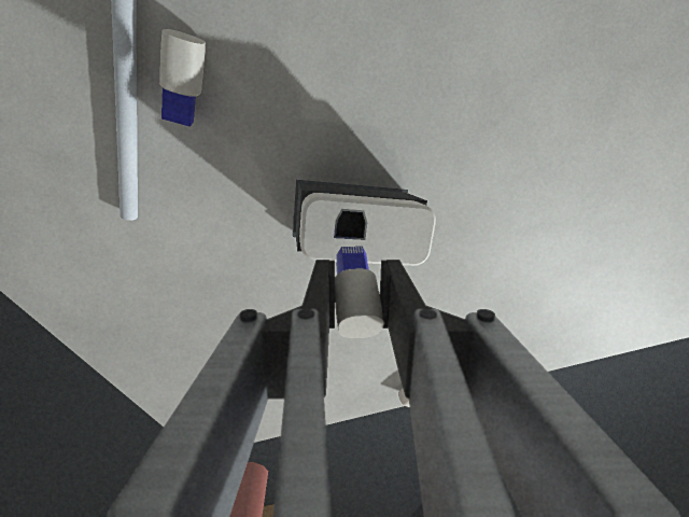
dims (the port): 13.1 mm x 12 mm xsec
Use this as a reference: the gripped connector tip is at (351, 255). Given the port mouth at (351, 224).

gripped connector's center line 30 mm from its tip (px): (359, 313)
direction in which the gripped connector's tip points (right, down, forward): [-0.08, -0.76, 0.65]
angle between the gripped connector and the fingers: 28 degrees
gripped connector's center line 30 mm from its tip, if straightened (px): (365, 279)
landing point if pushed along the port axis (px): (346, 247)

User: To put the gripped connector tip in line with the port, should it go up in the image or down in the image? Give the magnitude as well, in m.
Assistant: up, 0.0108 m

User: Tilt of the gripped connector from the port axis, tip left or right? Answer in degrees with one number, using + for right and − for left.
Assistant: +2

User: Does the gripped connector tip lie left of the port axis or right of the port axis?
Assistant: left

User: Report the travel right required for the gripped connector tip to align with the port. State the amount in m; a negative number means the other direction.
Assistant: +0.0022

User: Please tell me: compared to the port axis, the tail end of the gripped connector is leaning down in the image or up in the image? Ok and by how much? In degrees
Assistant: down, 31 degrees

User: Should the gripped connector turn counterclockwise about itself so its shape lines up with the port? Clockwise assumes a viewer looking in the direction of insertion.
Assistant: no

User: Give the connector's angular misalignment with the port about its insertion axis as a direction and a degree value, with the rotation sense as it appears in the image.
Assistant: anticlockwise 8 deg
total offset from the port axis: 0.0111 m
